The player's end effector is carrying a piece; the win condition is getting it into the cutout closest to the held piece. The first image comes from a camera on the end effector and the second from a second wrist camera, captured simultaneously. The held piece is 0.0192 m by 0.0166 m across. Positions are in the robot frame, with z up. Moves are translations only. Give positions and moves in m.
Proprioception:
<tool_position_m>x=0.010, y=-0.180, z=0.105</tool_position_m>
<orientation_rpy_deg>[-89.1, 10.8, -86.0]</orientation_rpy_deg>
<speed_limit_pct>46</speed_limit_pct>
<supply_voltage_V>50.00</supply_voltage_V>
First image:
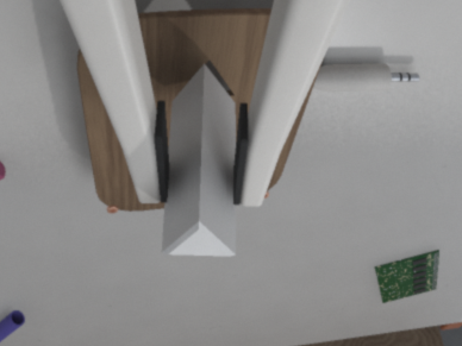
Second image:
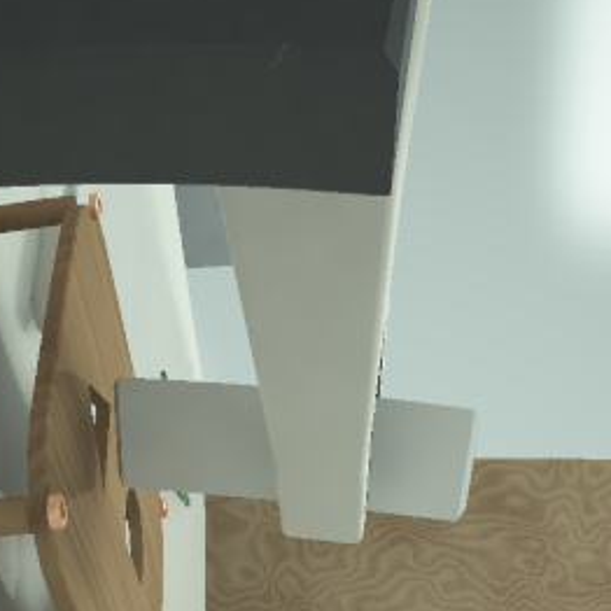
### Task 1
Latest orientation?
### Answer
[-89.1, 10.8, -86.0]
